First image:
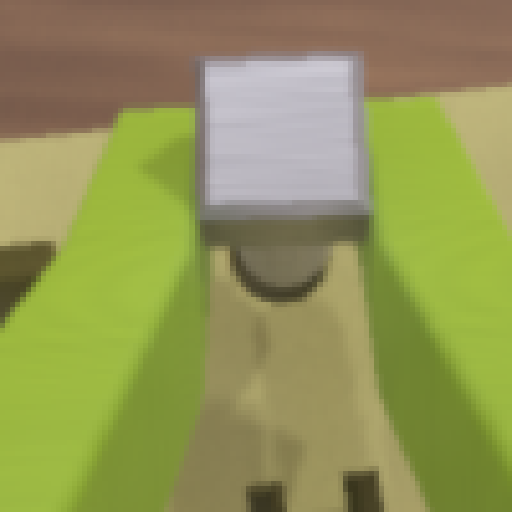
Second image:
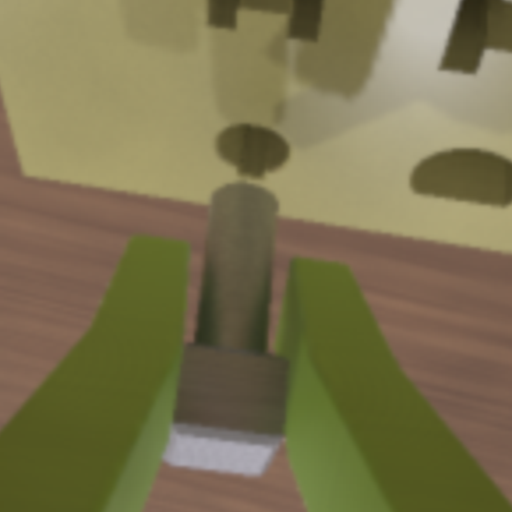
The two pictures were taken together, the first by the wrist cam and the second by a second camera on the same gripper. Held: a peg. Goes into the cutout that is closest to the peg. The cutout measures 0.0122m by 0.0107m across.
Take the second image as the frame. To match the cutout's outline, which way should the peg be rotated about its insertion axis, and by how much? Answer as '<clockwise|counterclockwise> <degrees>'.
counterclockwise 6
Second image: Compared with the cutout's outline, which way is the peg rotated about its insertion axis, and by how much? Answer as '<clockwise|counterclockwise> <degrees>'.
clockwise 6
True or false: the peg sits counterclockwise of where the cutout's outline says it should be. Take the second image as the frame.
False.
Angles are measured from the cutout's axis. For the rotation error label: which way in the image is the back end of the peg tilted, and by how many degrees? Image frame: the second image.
Right, 5°
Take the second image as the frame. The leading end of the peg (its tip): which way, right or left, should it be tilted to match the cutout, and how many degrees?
Right, 5°
